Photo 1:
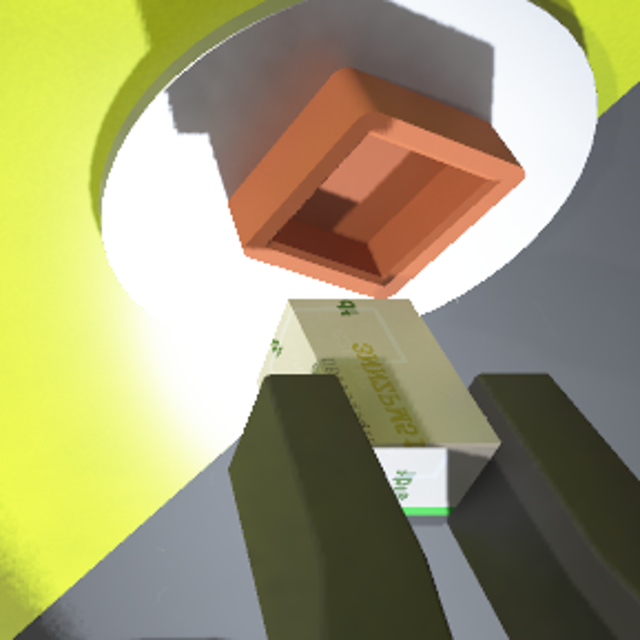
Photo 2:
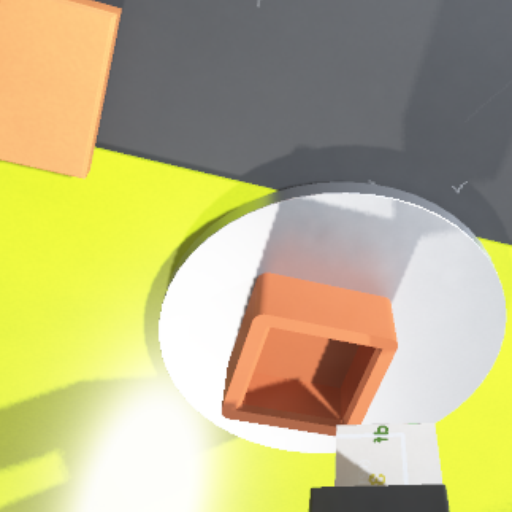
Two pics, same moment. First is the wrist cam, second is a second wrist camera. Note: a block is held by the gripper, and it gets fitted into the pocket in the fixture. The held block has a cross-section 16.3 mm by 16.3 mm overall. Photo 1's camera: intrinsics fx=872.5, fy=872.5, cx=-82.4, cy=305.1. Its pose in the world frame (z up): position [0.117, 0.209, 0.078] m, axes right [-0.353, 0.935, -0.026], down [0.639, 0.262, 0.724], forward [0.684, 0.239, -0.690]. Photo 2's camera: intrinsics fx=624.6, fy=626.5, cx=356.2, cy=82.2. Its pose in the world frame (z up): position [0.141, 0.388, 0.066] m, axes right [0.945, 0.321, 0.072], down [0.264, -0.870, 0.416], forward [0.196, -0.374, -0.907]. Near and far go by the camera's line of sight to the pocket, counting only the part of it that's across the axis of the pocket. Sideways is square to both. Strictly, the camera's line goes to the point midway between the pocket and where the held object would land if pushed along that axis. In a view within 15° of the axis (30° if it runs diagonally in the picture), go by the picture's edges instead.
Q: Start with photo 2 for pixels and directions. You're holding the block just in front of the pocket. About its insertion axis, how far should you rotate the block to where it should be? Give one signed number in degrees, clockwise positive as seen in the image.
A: +21°

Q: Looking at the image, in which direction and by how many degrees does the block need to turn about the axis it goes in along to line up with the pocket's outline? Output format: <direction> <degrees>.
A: clockwise 21

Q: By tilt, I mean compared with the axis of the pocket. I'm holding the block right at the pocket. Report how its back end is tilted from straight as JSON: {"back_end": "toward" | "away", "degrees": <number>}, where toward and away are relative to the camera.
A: {"back_end": "toward", "degrees": 2}

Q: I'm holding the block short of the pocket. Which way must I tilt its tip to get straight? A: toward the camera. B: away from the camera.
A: A

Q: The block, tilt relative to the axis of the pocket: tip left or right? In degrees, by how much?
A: right, 4°

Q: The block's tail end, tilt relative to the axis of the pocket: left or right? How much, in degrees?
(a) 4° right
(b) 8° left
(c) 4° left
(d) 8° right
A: c

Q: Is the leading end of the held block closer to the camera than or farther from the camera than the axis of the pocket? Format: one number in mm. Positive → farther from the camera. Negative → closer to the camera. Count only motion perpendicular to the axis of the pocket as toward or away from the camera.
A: 5.9
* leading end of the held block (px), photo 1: [328, 340]
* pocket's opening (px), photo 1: [377, 215]
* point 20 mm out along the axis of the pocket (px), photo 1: [432, 321]
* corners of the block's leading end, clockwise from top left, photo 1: [286, 297], [408, 296], [366, 379], [254, 380]
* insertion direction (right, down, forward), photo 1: [0.03, -0.72, 0.69]
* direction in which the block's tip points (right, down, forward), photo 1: [-0.01, -0.67, 0.74]
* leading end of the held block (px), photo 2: [386, 456]
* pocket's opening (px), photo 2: [307, 380]
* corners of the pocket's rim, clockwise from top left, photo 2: [270, 330], [376, 351], [342, 424], [241, 408]
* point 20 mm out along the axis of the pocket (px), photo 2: [308, 490]
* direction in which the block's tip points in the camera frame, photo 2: [0.00, -0.39, 0.92]
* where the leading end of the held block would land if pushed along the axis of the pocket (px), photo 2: [379, 396]
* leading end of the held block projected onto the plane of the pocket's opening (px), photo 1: [304, 281]

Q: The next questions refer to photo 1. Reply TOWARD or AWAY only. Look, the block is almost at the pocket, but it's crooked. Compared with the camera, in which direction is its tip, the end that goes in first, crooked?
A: AWAY

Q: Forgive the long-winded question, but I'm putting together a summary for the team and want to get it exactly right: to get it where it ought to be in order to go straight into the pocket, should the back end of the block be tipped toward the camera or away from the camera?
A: Away
